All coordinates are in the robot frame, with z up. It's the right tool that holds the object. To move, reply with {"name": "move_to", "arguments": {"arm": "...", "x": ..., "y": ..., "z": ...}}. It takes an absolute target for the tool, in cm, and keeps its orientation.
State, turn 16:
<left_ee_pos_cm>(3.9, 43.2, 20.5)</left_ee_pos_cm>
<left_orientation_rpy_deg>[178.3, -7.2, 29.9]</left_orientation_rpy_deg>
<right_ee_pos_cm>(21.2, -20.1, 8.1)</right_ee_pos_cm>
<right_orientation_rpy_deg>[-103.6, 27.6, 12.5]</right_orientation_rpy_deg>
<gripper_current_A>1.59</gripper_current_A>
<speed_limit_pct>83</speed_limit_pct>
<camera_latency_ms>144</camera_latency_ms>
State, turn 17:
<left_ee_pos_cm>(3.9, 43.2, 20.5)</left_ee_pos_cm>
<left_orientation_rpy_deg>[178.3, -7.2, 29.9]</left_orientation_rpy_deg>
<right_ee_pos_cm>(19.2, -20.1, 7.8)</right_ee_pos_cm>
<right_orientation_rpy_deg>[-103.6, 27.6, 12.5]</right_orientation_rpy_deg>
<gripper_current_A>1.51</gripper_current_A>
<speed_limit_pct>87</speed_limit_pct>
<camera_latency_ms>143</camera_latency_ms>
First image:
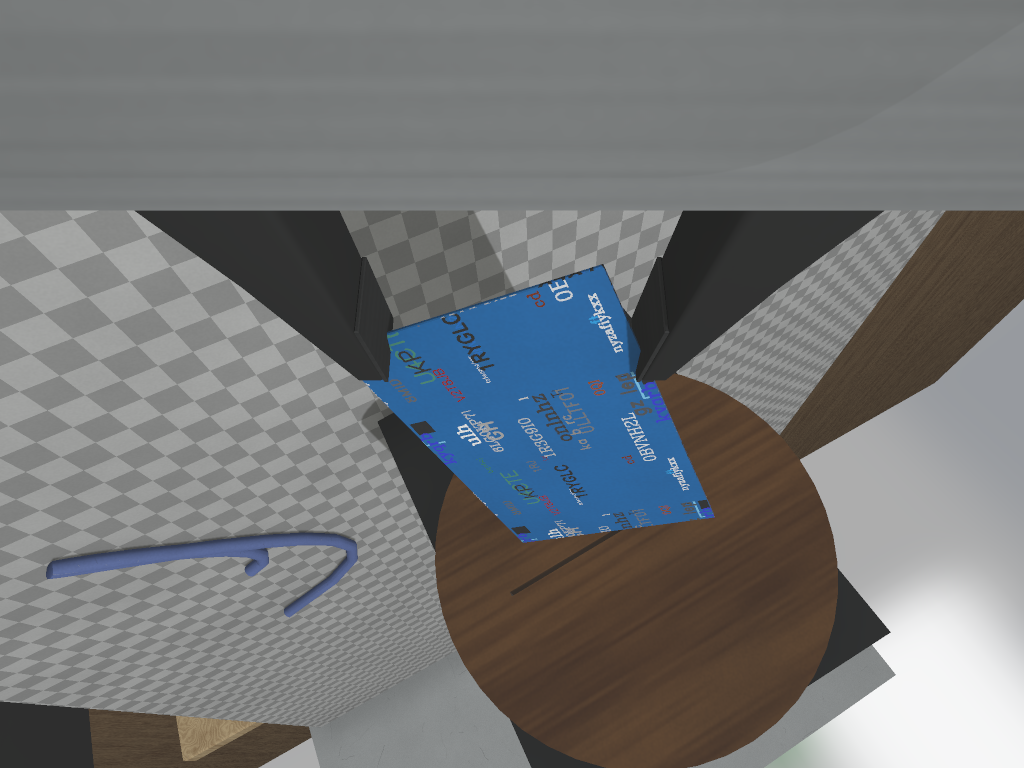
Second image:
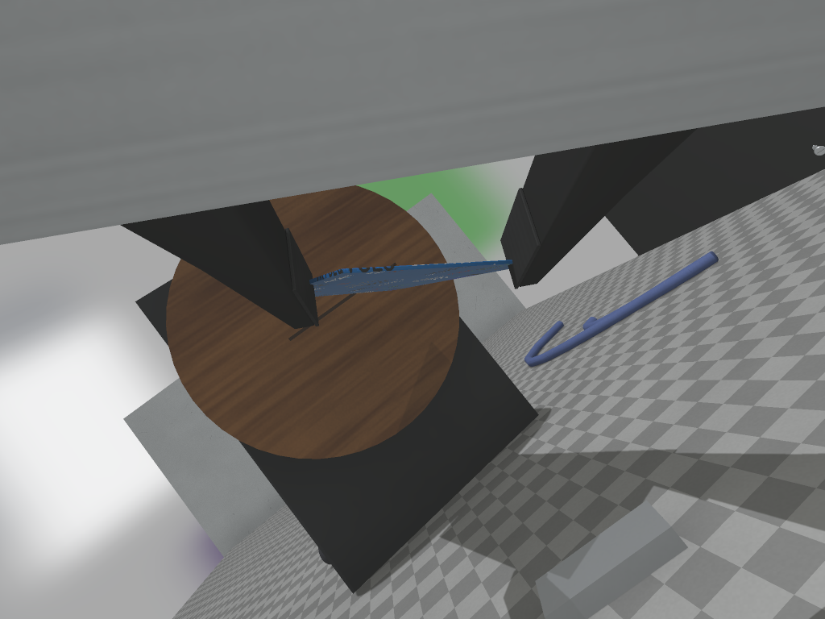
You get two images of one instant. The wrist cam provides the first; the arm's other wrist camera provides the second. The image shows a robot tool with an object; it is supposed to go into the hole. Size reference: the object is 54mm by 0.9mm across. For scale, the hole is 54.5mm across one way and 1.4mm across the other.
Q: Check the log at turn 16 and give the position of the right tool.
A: (21.2, -20.1, 8.1)
